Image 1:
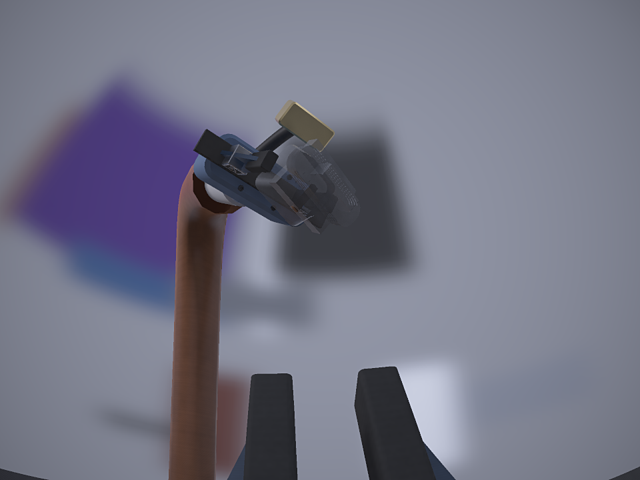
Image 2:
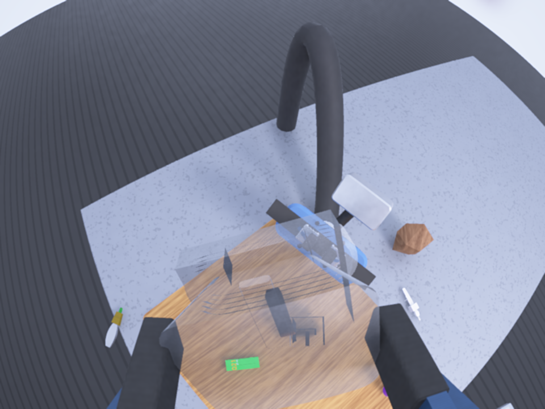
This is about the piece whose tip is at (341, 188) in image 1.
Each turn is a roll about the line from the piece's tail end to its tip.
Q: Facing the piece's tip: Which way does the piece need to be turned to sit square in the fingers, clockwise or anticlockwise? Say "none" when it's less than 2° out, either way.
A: anticlockwise

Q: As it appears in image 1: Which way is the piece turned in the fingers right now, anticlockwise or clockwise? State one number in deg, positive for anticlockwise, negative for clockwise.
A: -15.3

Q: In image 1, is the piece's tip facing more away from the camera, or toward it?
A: toward

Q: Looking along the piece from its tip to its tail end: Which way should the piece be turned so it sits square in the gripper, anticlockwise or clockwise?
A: anticlockwise
